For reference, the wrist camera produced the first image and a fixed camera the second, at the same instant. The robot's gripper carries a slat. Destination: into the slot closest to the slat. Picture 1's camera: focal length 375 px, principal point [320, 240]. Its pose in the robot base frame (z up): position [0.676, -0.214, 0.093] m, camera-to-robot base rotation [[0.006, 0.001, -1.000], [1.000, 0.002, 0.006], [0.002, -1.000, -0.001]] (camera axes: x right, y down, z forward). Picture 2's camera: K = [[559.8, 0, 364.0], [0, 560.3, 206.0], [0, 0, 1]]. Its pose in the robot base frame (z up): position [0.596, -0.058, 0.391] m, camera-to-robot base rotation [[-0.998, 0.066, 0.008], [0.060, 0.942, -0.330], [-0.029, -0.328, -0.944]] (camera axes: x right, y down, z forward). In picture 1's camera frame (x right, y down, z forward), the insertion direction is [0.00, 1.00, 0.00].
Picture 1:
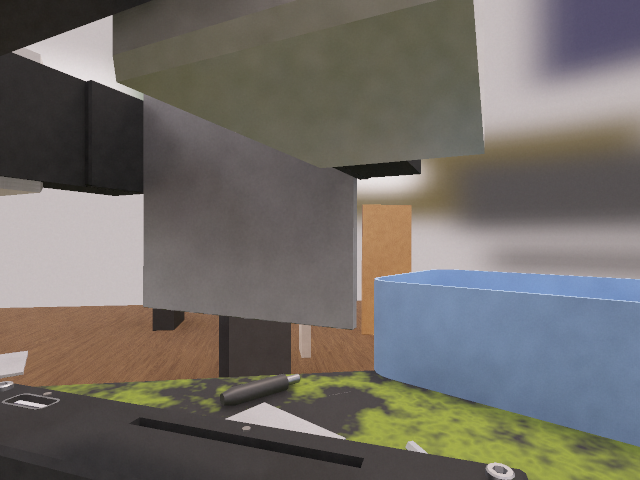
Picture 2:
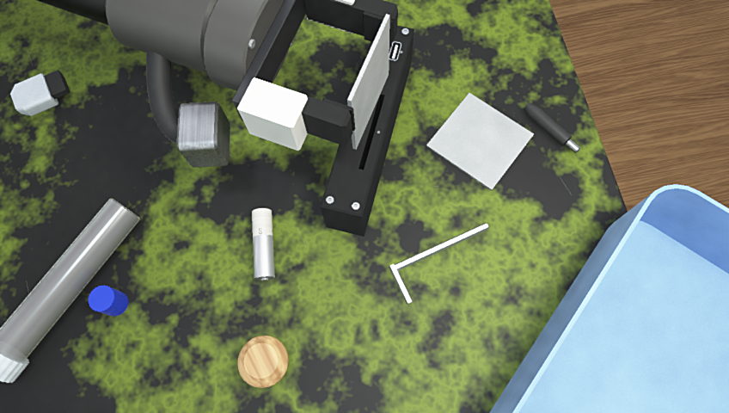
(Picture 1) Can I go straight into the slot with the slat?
Not yet. Turn the slat 7° counterclockwise, as seen from its tail end. Then push it straight in.
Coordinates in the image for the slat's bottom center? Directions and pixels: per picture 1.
[236, 316]
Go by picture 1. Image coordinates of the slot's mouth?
[236, 439]
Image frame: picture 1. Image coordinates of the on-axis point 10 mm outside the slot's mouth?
[236, 395]
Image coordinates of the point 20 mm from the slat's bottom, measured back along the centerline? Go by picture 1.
[236, 228]
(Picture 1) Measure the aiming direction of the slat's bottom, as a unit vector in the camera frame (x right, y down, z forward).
[0.00, 1.00, 0.00]
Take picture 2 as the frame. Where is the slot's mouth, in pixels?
[372, 131]
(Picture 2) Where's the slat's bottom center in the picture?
[371, 110]
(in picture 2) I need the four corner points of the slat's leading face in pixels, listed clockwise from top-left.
[385, 73], [388, 74], [356, 149], [353, 148]
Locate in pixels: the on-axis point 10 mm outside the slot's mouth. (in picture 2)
[371, 124]
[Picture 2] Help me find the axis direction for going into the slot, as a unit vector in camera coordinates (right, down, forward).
[0.03, 0.33, 0.94]
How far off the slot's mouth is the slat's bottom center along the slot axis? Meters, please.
0.0282 m
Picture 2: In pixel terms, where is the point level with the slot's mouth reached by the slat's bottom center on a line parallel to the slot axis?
[371, 130]
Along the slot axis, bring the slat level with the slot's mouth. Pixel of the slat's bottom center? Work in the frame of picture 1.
[236, 439]
